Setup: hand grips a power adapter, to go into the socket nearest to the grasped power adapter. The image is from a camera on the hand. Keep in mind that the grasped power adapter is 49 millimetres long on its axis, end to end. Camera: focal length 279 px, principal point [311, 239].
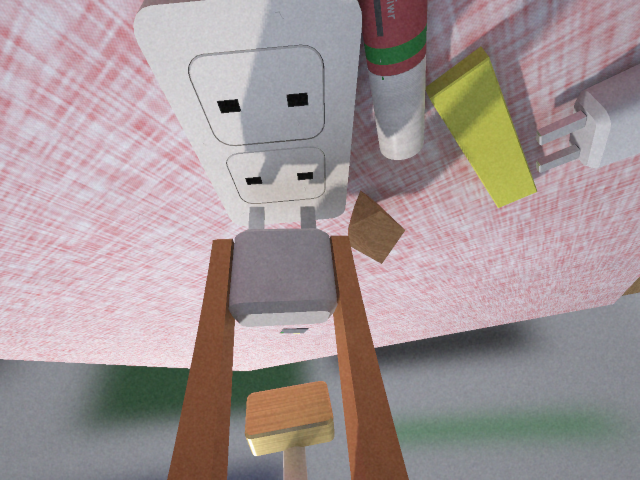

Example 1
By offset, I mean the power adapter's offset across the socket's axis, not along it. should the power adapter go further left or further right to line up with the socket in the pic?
further left
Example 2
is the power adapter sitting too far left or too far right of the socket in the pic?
too far right
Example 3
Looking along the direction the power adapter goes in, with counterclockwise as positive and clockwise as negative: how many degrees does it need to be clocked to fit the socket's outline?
7°
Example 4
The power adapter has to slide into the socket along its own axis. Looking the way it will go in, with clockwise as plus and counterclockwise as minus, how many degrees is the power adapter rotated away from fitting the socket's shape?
+7°
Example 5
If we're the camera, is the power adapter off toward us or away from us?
away from us
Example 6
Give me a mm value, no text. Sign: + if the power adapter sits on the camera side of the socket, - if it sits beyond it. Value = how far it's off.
-10.6
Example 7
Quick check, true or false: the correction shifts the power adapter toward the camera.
True
